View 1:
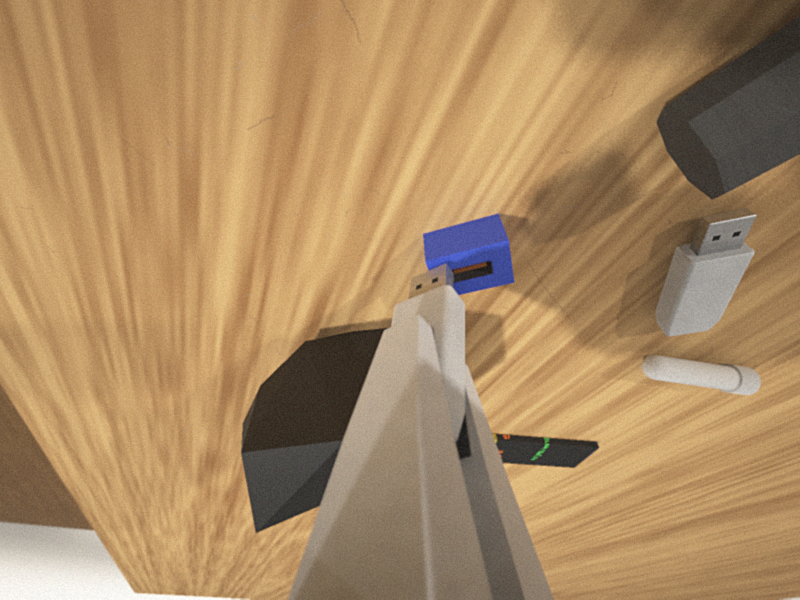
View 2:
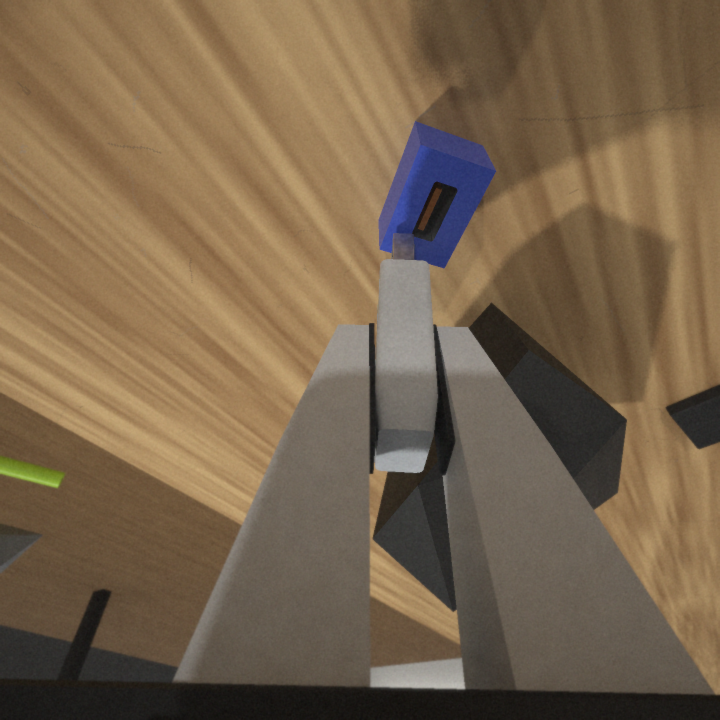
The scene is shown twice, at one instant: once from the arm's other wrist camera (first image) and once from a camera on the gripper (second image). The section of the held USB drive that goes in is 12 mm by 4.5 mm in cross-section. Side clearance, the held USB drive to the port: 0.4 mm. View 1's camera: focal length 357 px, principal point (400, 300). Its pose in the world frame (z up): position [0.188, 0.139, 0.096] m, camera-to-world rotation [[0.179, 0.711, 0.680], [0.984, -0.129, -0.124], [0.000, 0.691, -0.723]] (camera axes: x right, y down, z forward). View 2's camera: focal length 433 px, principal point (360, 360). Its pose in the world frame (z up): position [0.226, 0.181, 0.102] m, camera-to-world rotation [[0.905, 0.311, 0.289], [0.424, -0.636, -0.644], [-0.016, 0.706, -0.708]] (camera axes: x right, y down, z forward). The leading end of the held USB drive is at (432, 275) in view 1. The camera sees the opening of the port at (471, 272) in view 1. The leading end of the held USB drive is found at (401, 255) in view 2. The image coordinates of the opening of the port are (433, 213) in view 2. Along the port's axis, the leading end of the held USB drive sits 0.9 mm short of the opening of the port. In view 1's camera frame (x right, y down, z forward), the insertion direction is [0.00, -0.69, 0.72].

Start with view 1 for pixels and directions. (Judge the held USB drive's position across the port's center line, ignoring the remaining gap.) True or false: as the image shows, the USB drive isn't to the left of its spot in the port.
False

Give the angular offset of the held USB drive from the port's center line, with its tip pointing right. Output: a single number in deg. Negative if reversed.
+8

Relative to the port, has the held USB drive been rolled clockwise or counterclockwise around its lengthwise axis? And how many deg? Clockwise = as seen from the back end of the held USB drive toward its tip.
Counterclockwise, 17°

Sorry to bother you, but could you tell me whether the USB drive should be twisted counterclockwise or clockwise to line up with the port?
Clockwise
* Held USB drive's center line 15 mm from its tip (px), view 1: (428, 312)
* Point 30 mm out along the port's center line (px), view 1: (489, 353)
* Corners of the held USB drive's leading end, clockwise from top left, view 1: (411, 277), (446, 262), (453, 273), (419, 287)
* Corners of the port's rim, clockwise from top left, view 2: (434, 180), (458, 188), (432, 242), (410, 235)
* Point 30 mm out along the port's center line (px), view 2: (452, 298)
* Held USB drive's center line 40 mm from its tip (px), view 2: (402, 405)
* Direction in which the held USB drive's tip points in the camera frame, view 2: [0.05, -0.79, 0.61]
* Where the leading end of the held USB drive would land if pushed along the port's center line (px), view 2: (401, 252)
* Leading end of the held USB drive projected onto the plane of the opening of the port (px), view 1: (432, 273)

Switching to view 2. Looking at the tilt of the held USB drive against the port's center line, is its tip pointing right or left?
Right
